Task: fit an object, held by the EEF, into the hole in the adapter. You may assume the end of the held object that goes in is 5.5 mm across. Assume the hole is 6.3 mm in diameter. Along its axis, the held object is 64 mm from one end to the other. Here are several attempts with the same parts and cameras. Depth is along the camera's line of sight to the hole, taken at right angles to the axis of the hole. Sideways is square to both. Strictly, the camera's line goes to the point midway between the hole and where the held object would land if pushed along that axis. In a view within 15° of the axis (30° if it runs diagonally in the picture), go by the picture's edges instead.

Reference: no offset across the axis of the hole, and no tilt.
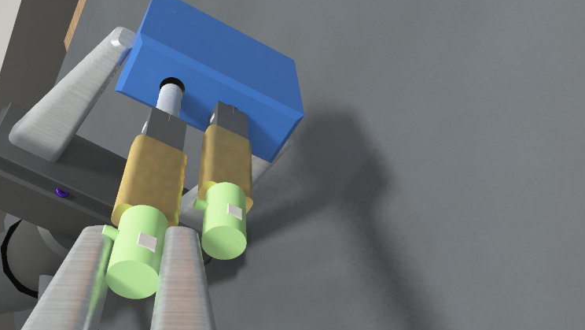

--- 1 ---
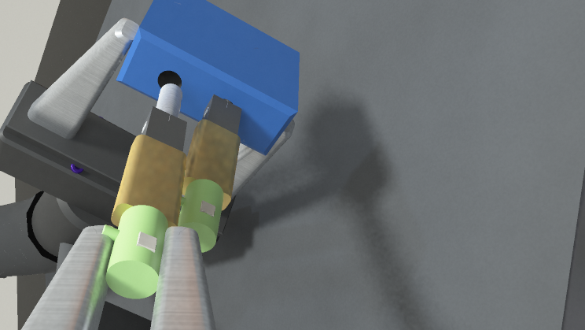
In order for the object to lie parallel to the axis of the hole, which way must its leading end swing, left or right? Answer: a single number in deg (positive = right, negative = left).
4
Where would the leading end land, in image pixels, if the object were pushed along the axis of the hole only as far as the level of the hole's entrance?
(177, 76)

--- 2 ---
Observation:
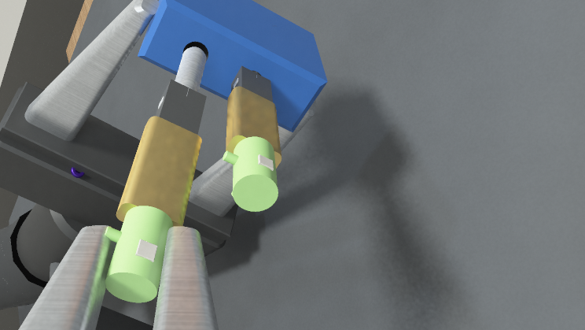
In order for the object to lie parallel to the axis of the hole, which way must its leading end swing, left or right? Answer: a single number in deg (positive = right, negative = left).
-4
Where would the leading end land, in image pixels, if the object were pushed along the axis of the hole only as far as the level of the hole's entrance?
(197, 42)

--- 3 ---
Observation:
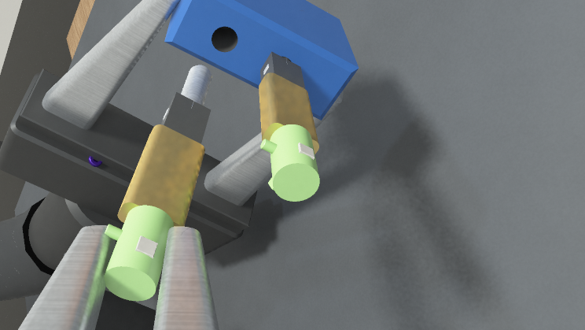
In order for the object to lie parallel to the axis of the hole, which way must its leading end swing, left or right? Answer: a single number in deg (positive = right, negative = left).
-6
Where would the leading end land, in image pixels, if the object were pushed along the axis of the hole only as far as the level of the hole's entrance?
(202, 62)

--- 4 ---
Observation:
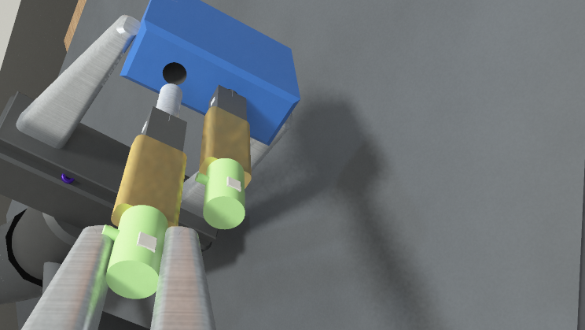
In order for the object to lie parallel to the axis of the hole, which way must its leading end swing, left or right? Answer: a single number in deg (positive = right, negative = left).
0
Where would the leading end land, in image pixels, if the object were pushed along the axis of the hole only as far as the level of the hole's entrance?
(175, 73)

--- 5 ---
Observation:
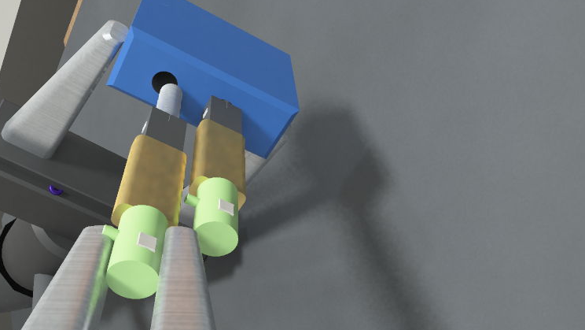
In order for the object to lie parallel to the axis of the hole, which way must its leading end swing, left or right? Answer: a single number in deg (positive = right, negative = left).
0
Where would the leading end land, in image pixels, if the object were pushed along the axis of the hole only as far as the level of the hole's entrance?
(171, 91)

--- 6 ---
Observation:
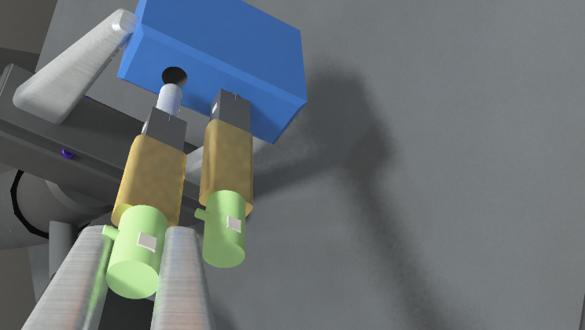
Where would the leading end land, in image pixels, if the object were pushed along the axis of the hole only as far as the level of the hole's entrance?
(172, 84)

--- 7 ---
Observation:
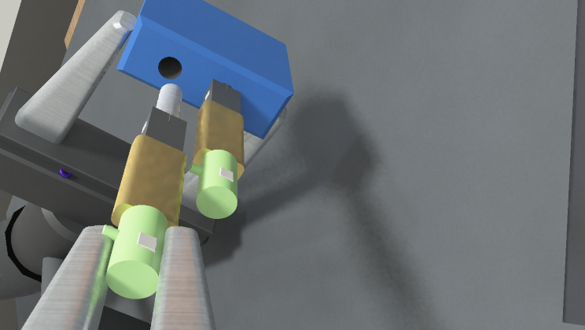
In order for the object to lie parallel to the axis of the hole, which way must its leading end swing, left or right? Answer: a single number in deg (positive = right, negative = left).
0
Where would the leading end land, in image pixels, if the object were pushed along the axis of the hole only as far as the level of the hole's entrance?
(176, 68)
